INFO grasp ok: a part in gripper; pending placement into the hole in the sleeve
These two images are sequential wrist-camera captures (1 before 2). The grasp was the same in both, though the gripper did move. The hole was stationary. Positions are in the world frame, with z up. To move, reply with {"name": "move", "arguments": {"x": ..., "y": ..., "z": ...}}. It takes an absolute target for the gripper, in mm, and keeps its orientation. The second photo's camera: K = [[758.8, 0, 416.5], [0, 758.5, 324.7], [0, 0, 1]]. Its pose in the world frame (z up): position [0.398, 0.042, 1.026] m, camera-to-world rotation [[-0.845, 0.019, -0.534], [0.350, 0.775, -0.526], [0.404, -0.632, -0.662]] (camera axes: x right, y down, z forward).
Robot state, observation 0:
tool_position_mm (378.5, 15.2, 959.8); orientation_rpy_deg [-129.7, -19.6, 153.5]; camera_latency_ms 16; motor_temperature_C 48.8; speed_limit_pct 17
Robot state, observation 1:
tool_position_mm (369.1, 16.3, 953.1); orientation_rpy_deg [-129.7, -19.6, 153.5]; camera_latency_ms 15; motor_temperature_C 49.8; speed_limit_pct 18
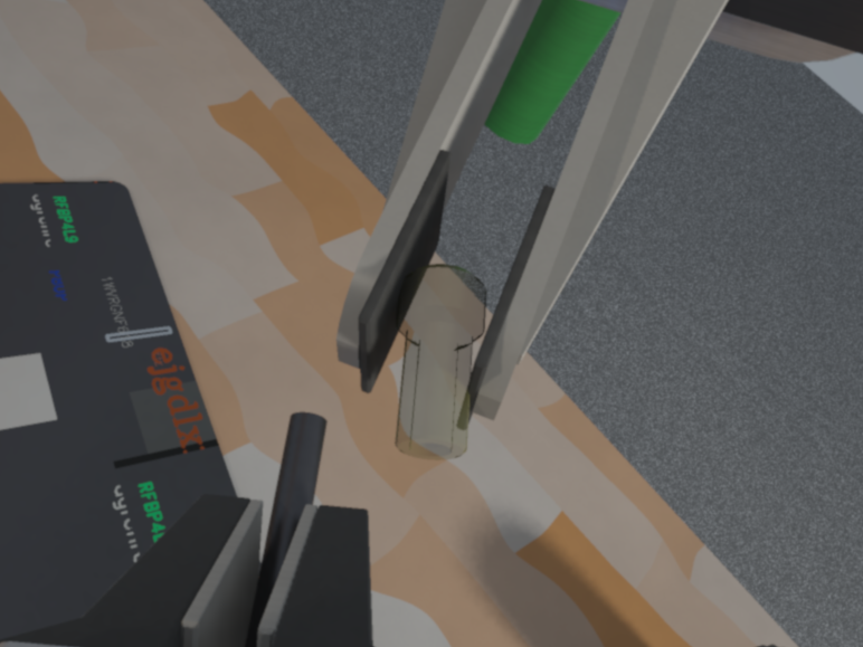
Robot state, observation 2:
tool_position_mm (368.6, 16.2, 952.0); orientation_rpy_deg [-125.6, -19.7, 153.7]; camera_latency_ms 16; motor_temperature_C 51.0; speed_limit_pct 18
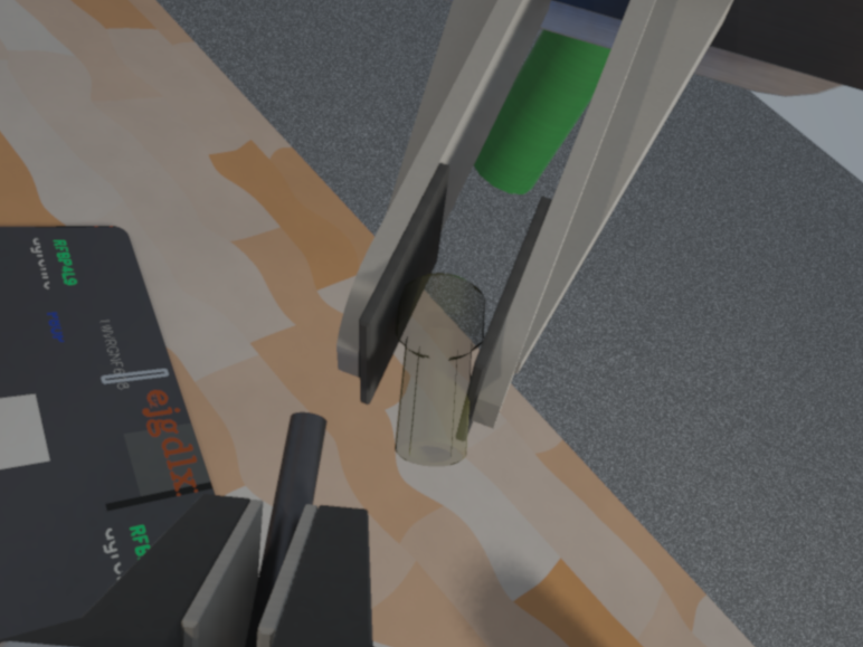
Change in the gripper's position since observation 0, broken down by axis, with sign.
(-9.9, 1.0, -7.8)
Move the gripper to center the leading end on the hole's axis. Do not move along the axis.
{"name": "move", "arguments": {"x": 353.6, "y": 21.7, "z": 950.0}}
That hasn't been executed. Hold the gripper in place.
{"name": "move", "arguments": {"x": 368.6, "y": 16.2, "z": 952.0}}
